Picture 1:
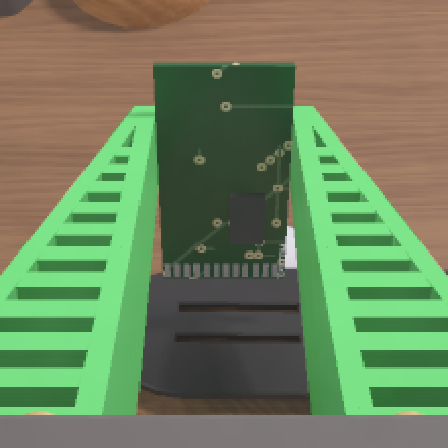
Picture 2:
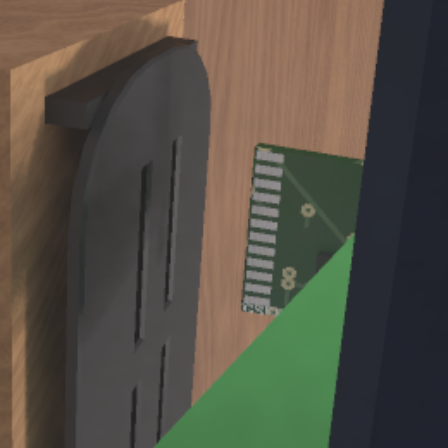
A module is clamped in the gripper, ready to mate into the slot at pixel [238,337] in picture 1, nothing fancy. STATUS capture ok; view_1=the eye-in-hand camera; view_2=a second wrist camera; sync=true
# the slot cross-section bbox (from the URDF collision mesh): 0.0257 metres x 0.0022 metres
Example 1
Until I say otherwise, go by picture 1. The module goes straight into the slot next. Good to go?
Not yet. Shift the module 3.2 mm right and 5.8 mm towards the camera. Then guide it straight in.
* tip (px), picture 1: (223, 276)
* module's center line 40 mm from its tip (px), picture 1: (224, 109)
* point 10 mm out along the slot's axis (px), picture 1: (238, 301)
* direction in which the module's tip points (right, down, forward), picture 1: [0.00, 0.83, 0.56]
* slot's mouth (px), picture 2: (143, 258)
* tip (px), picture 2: (248, 228)
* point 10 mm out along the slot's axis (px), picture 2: (220, 268)
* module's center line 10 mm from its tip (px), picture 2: (321, 240)
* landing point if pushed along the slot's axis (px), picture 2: (162, 216)
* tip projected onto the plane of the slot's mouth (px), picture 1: (223, 318)
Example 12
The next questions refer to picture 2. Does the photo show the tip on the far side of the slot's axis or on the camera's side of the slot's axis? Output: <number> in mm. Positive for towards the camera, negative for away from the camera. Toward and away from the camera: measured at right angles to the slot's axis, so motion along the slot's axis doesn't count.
-3.4
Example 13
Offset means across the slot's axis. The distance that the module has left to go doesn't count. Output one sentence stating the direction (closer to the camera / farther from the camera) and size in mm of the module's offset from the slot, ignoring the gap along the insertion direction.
The module is 3.4 mm farther from the camera.
